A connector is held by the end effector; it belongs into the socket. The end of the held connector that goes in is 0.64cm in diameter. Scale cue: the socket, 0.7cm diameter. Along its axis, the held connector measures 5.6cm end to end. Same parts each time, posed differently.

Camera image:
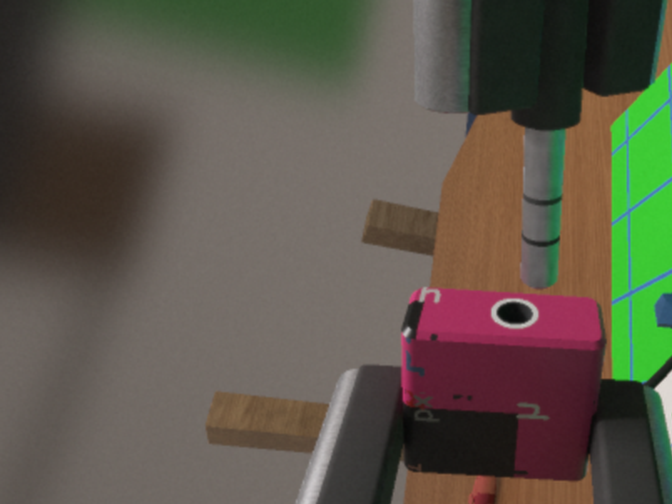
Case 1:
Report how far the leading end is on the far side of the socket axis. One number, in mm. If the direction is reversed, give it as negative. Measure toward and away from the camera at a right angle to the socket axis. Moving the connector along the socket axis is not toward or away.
-6
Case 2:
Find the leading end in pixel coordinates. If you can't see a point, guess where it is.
(539, 281)
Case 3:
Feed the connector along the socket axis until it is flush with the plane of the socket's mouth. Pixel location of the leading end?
(534, 334)
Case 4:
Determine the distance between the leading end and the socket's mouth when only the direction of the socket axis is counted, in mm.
11

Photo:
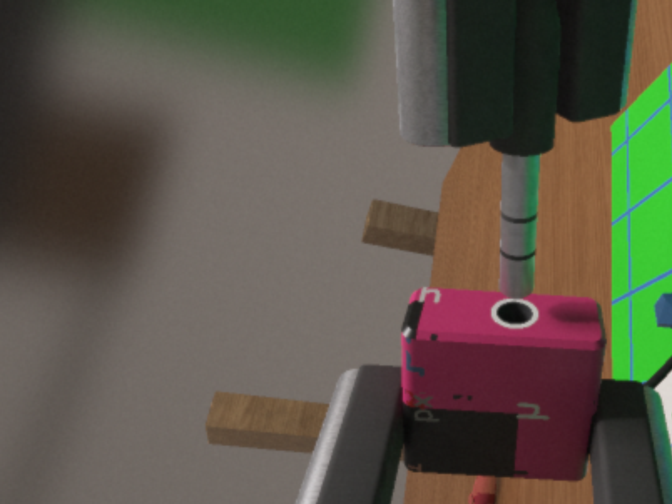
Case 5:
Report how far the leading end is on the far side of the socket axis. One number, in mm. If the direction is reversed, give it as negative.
0
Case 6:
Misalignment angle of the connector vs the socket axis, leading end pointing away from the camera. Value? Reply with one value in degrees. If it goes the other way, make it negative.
1
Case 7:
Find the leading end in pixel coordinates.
(516, 291)
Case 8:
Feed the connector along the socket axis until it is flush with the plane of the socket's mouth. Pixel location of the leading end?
(514, 313)
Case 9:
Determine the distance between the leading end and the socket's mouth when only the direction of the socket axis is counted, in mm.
5

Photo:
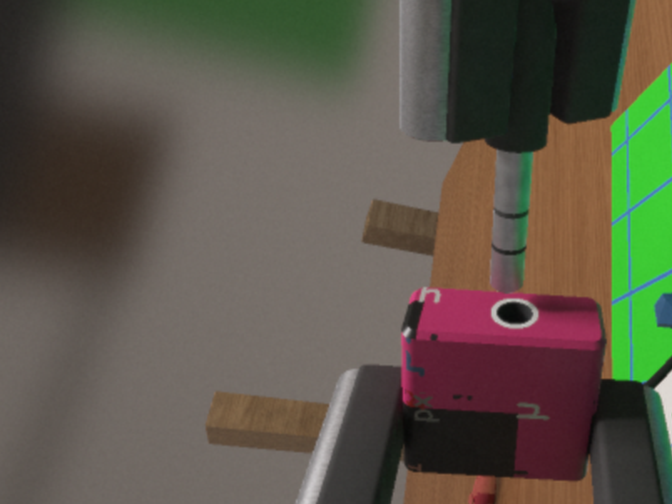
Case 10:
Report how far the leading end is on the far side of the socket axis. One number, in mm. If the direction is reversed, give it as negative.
3
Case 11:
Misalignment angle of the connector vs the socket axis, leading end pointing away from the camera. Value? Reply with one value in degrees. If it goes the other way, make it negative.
0
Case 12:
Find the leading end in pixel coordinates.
(506, 286)
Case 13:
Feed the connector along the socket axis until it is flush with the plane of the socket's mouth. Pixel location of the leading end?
(505, 302)
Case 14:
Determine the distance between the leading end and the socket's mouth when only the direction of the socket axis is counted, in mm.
4

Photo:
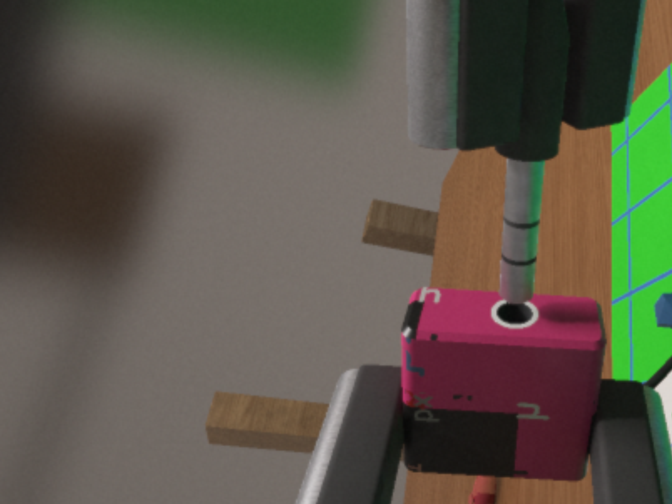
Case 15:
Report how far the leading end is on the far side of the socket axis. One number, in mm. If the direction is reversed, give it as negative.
0
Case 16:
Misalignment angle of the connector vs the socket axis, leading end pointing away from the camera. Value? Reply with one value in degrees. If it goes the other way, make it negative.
0
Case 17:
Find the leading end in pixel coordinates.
(516, 297)
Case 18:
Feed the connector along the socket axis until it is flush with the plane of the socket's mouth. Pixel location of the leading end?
(514, 313)
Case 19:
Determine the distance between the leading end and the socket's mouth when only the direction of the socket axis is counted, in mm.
4
